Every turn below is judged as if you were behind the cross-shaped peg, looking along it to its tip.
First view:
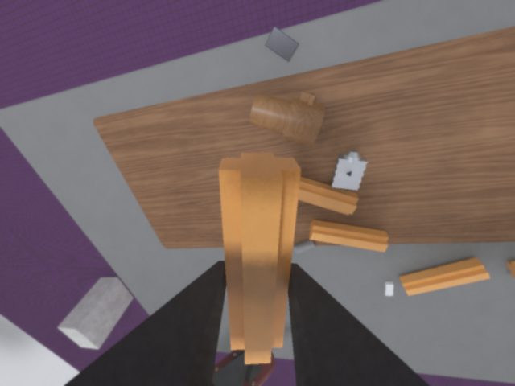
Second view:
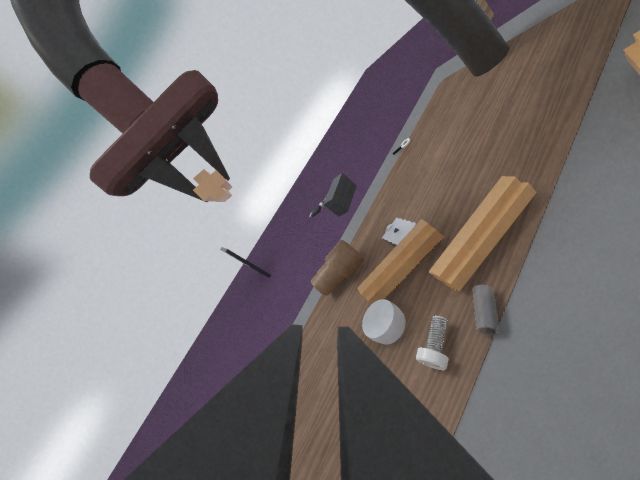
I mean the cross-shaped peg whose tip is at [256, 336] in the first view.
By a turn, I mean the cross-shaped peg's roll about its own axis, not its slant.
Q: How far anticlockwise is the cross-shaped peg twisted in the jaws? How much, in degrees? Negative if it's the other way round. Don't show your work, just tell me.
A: +5

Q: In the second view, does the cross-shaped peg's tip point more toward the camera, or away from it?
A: toward
